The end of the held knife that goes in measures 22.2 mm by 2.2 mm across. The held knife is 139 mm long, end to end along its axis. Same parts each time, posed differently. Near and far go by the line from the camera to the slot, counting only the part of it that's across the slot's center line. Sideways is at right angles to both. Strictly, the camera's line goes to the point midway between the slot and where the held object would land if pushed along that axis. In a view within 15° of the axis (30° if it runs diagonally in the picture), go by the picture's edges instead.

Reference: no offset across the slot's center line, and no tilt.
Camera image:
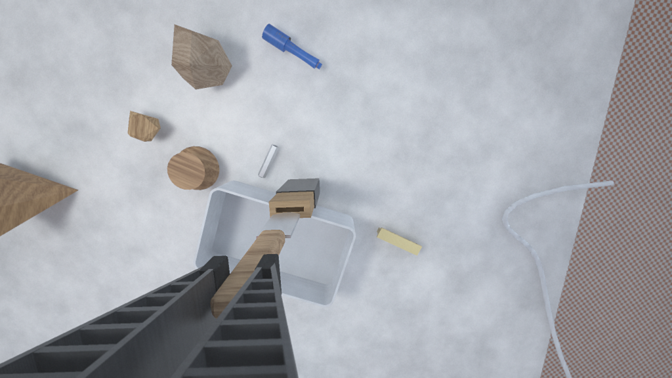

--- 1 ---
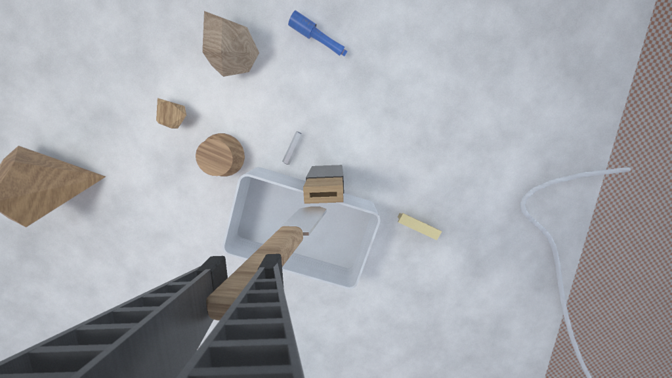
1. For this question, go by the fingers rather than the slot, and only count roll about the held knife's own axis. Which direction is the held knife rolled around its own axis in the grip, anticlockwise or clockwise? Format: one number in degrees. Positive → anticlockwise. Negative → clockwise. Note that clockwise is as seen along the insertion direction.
0.0
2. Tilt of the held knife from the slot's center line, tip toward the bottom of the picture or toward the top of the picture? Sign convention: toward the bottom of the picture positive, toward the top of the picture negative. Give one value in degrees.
-0.7
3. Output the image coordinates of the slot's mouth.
[323, 194]
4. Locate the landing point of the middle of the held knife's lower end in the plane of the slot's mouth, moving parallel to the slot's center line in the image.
[317, 199]

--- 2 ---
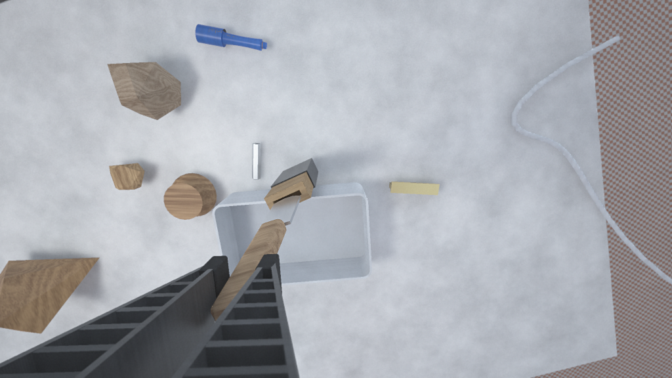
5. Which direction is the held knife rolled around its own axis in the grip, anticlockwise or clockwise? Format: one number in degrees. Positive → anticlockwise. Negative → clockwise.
16.3
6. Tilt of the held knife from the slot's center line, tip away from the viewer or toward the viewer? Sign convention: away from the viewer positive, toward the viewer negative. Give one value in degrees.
-3.6
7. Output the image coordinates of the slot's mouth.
[287, 198]
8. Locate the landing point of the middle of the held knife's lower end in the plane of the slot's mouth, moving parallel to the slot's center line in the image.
[289, 197]

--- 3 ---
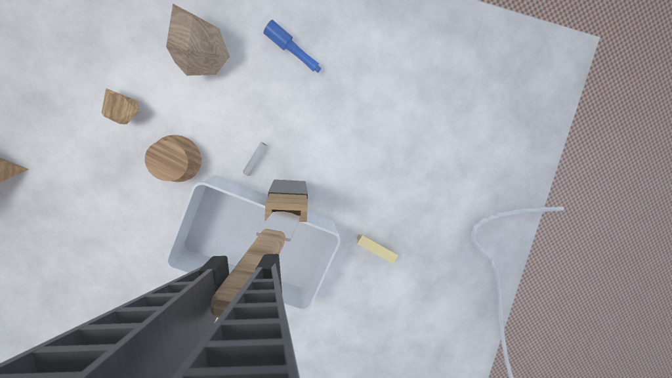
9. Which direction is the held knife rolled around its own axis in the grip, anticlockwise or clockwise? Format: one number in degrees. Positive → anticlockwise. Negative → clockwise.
-13.3
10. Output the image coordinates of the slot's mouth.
[286, 212]
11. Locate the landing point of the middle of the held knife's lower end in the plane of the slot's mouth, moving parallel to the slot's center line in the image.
[288, 211]
